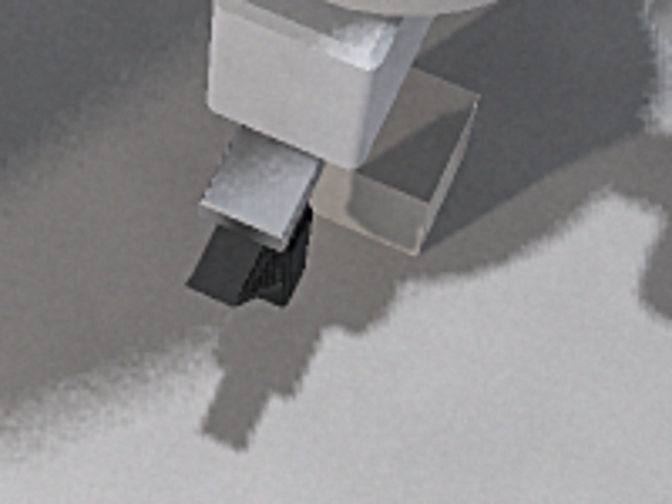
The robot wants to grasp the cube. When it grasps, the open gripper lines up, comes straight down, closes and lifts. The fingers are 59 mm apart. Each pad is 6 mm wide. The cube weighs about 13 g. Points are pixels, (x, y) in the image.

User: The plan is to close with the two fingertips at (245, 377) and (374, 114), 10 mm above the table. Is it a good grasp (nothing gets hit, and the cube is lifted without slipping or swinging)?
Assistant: No
